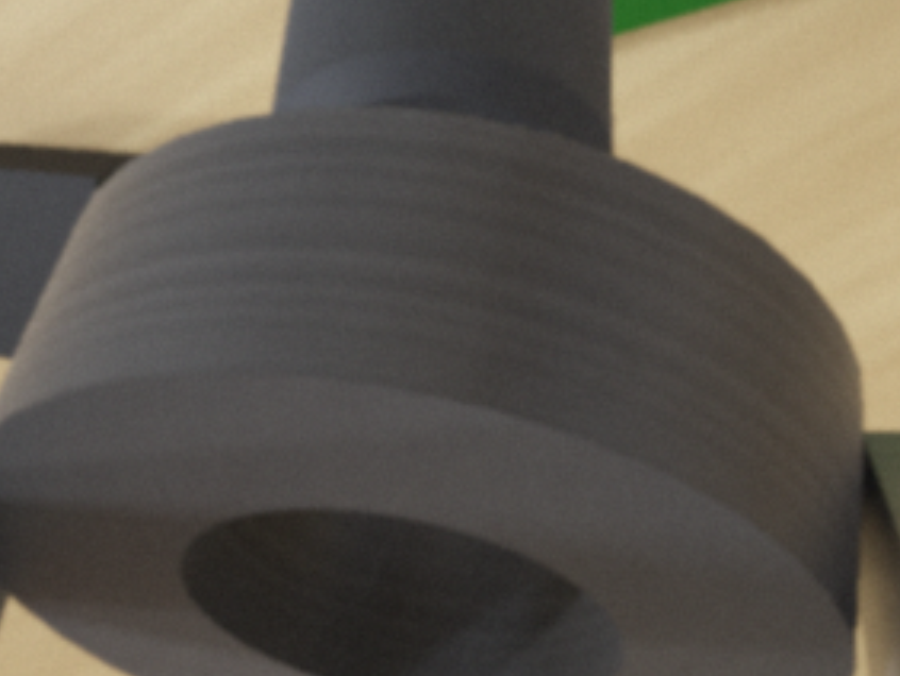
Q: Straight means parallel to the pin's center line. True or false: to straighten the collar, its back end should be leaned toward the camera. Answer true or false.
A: false
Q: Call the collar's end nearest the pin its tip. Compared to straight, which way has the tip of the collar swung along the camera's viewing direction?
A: Away from the camera
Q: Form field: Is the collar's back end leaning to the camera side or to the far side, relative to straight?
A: The back end leans 3.6° to the camera side.
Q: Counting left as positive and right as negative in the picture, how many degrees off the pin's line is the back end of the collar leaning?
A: 8.9°
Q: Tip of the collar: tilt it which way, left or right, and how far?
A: 8.9° to the left
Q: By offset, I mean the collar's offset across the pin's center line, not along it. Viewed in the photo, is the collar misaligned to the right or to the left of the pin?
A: Right
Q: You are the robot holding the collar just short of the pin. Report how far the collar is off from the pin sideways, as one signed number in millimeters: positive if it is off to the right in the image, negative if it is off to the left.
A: +2.2 mm
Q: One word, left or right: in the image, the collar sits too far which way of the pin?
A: right
